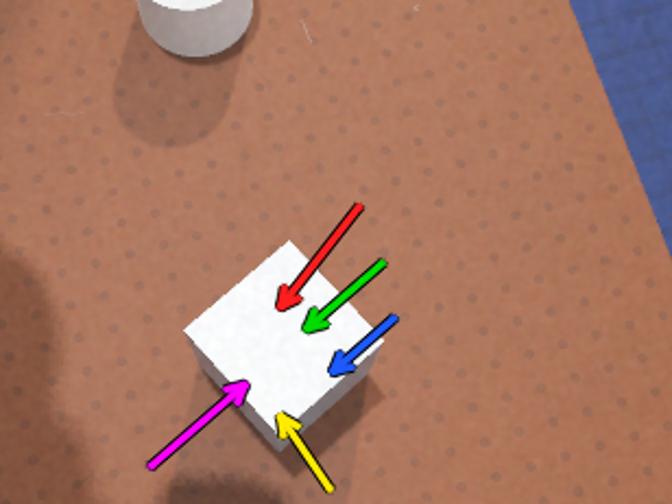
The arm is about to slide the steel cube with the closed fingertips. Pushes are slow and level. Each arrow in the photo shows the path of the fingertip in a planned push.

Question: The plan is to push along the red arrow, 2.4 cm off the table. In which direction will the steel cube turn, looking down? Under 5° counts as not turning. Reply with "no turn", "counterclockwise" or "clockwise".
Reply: counterclockwise

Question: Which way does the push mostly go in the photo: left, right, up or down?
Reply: down

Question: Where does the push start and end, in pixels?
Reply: From [358, 206] to [280, 306]
